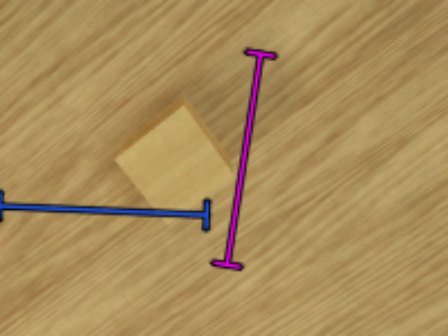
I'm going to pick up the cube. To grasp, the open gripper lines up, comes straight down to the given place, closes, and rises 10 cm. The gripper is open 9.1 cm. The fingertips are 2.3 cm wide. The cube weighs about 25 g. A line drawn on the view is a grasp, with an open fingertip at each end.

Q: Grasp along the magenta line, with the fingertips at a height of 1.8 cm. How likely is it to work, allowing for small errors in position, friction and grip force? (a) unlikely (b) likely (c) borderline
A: a
